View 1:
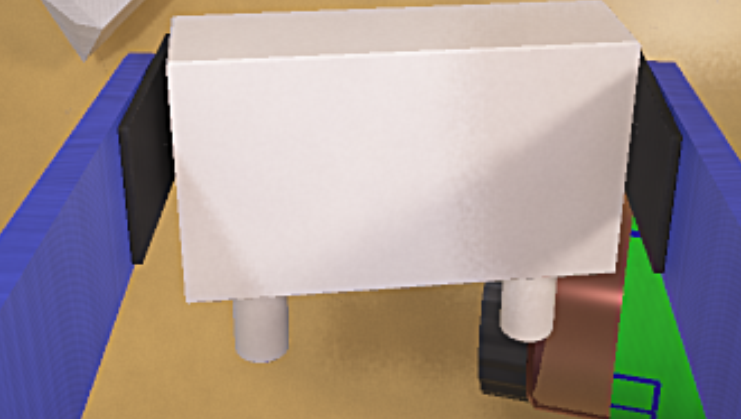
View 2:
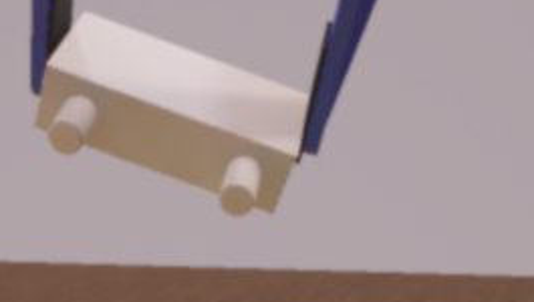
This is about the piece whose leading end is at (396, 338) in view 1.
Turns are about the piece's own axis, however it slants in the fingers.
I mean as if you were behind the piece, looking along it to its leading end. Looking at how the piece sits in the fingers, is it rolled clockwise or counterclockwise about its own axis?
counterclockwise
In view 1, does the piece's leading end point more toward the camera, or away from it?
away
